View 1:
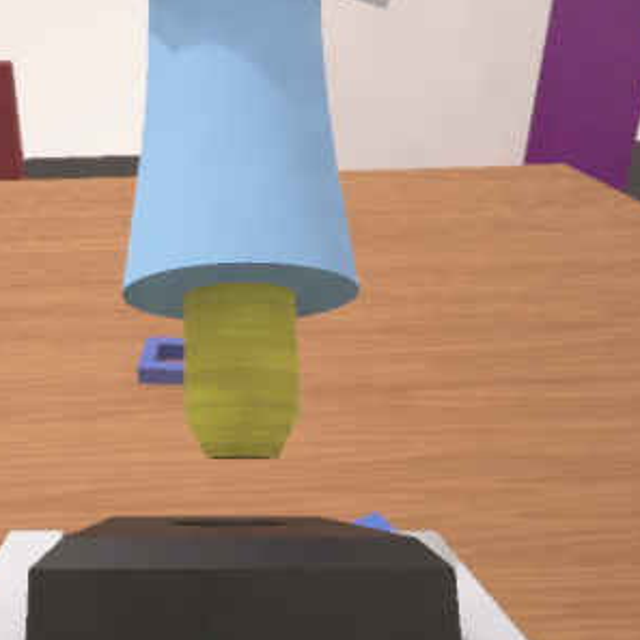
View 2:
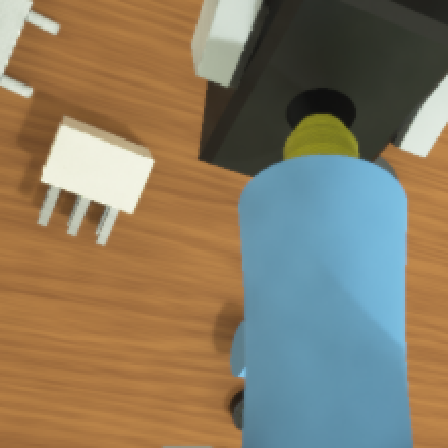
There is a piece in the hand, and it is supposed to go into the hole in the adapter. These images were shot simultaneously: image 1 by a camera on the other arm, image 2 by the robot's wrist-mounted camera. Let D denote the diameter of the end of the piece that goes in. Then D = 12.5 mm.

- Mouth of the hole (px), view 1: (228, 523)
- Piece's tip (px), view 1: (242, 457)
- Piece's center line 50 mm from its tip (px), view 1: (234, 42)
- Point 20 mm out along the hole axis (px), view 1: (225, 341)
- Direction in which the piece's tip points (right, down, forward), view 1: [0.00, 0.97, -0.23]
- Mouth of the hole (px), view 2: (321, 114)
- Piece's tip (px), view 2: (320, 130)
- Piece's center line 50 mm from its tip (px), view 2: (326, 409)
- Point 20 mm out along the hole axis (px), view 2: (322, 200)
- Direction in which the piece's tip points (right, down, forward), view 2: [0.02, -0.80, 0.59]
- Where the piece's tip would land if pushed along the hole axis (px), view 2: (320, 102)
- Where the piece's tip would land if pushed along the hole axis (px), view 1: (243, 524)
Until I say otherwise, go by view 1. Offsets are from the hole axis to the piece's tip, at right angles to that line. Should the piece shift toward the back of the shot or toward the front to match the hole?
Toward the back
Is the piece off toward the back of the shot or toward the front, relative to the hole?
Toward the front
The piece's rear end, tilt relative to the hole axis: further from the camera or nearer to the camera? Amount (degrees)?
0°
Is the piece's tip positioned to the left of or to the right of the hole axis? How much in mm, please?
Right, 1.6 mm
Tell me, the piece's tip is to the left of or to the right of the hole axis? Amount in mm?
Right, 1.6 mm
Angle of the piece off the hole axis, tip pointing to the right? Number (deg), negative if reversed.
0
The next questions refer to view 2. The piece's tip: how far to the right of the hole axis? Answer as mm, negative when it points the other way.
-0.1
